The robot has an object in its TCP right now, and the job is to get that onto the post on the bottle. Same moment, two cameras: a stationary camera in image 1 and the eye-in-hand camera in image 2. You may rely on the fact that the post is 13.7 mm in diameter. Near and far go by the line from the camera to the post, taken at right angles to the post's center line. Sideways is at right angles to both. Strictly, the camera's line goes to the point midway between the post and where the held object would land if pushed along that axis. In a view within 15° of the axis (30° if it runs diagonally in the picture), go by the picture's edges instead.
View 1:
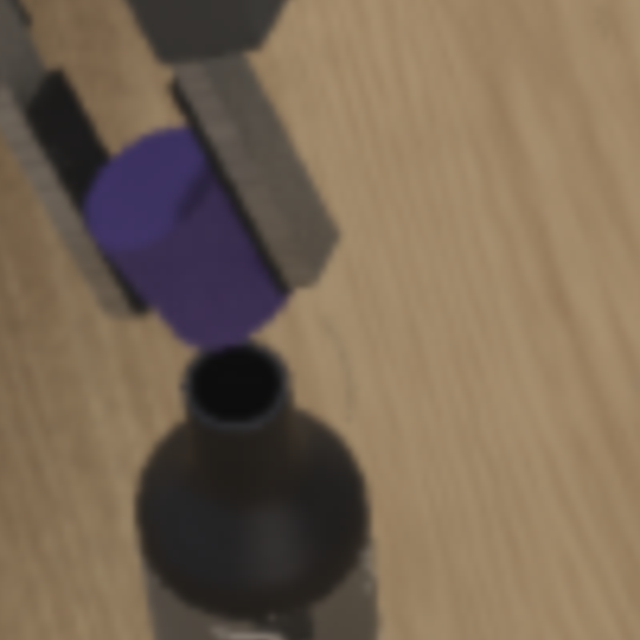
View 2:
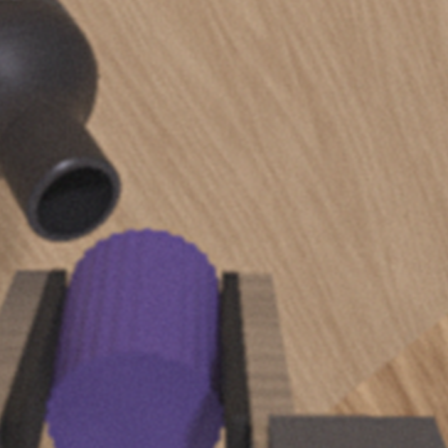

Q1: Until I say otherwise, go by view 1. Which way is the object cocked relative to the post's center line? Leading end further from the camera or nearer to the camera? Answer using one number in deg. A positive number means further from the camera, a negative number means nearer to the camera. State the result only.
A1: -13

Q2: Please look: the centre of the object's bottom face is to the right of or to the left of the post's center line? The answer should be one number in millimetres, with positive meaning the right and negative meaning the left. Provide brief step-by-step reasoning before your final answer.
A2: Leading end at (234, 288), post at (236, 384)
Gap along the axis ≈ 20.1 mm
Pushed straight on, it lands at (246, 377)
Its miss has a component of 10.6 px to the right
Scale that way ≈ 8.12 px/mm
Offset = 10.6 / 8.12 = 1.3 mm
Answer: 1.3
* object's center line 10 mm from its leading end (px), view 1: (192, 237)
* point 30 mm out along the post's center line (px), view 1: (218, 249)
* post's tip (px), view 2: (75, 201)
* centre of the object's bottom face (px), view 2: (145, 291)
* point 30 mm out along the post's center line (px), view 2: (173, 360)
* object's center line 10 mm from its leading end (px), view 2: (140, 352)
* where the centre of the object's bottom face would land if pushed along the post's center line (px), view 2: (82, 193)

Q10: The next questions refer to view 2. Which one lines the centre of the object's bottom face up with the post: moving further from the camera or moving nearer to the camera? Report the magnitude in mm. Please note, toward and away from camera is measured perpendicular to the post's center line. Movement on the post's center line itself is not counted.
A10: 0.6 mm further

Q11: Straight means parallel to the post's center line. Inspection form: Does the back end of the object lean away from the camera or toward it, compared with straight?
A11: The back end leans 16° toward the camera.

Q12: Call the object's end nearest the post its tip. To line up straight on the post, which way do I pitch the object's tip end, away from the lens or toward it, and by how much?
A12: Toward the lens, 16°
